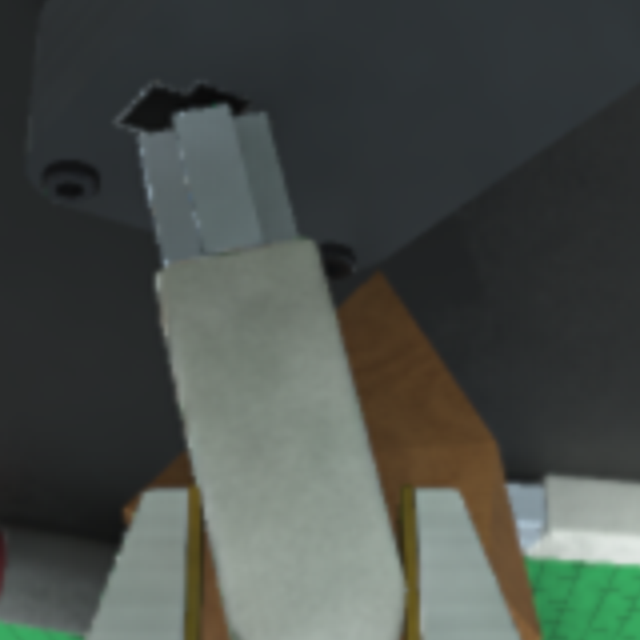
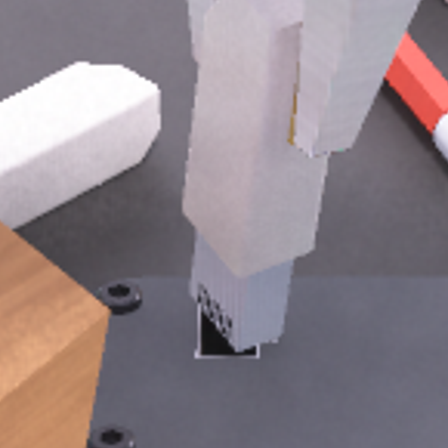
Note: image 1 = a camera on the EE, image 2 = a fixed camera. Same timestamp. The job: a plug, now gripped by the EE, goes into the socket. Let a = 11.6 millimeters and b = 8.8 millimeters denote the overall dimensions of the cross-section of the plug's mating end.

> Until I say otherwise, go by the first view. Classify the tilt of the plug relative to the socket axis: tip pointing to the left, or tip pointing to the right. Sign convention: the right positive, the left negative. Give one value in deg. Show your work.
Tip at [203, 142]
30 mm back along its center line: [273, 435]
If it were straight, that would be at [196, 444]
The difference has a component of 76.7 px to the right
At about 12.06 px/mm, that's 76.7 / 12.06 = 6.4 mm
Its tail end leans asin(6.4 / 30) = 12° that way, so its tip points to the left
Answer: -12

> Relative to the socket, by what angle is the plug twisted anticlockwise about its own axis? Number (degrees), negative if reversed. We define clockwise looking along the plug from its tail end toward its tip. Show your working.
Across its tip, its midline runs from [140, 154] to [265, 130]
Matched to the socket, that would run from [148, 132] to [255, 151]
So it's rolled about 33° anticlockwise
Answer: 33
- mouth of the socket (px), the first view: [193, 123]
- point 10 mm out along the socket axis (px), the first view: [191, 214]
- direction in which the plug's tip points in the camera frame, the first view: [-0.21, -0.92, 0.34]
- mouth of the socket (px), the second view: [228, 328]
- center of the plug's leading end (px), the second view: [235, 315]
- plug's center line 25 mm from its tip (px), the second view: [255, 172]
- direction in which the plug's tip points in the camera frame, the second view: [-0.15, 0.60, 0.78]
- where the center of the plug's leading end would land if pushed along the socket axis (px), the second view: [235, 330]
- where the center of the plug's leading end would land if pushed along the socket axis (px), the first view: [203, 120]

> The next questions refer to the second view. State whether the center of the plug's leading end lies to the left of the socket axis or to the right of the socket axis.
right
